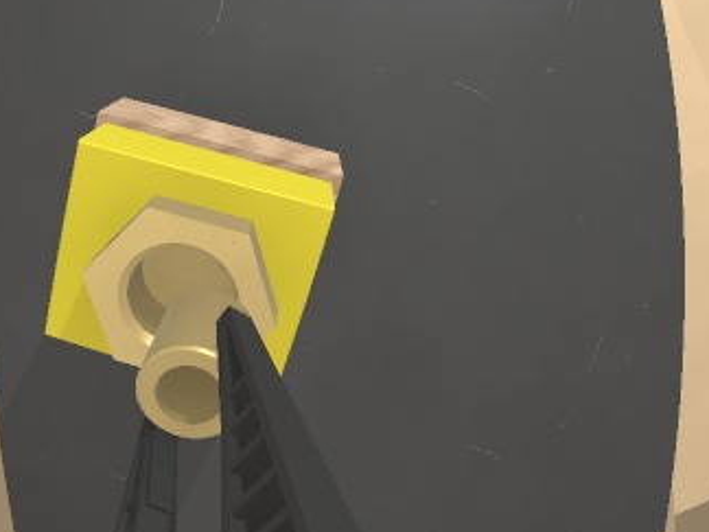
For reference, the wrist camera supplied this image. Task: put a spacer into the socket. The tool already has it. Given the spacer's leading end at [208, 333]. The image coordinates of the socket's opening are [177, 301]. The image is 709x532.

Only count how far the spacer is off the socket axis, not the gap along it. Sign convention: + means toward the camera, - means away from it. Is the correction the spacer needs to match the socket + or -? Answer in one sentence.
The correction is +.
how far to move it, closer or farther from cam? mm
closer, 5.4 mm
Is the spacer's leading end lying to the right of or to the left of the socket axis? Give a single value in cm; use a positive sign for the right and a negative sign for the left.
0.94
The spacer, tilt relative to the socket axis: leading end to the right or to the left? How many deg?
0°
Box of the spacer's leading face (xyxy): [161, 290, 255, 374]
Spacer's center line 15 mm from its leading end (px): [198, 364]
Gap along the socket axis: 0.02 cm
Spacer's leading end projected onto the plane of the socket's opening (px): [208, 333]
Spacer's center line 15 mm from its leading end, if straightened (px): [198, 364]
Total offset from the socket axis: 1.09 cm
